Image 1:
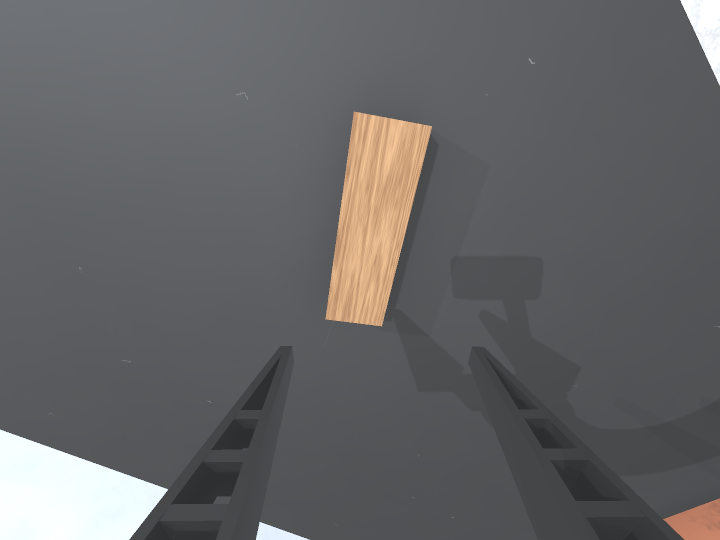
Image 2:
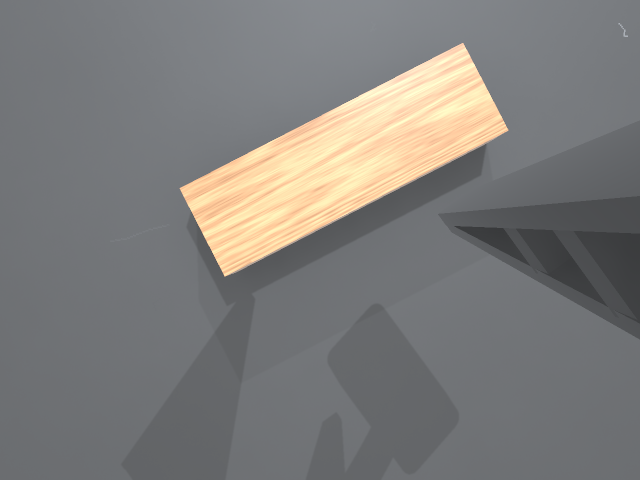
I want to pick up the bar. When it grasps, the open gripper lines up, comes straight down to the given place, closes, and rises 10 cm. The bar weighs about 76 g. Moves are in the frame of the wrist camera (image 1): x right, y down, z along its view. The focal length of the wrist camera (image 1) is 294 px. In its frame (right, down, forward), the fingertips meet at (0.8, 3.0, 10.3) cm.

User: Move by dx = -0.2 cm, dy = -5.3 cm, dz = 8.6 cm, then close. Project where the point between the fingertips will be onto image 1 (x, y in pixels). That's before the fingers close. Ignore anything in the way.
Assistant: (368, 234)

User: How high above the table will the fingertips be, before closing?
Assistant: 1.8 cm

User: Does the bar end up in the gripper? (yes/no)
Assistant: yes
